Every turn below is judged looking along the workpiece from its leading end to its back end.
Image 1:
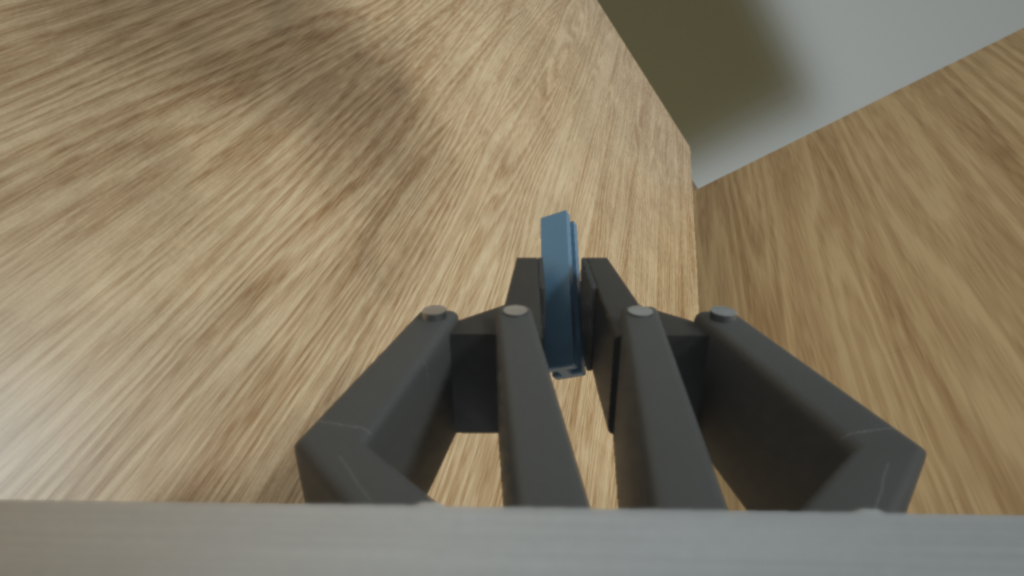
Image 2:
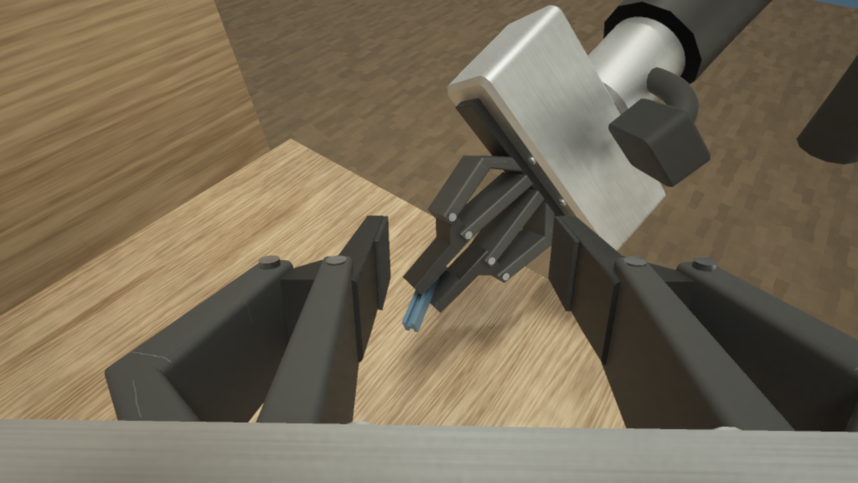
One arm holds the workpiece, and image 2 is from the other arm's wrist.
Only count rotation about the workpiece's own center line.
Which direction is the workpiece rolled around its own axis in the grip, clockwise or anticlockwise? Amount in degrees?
clockwise, 27°

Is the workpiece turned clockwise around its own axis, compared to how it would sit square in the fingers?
yes

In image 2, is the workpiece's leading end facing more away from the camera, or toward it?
toward
